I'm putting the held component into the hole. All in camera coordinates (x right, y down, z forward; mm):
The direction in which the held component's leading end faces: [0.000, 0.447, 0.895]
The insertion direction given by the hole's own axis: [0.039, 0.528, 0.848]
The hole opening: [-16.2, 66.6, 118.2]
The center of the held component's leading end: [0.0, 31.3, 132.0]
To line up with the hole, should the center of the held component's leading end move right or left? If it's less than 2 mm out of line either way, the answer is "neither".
Left

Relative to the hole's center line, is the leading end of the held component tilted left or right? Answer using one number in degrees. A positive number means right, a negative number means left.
-2

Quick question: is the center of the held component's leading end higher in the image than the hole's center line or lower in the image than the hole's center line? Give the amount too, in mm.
Higher, 37 mm

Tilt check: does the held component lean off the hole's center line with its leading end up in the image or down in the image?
Up
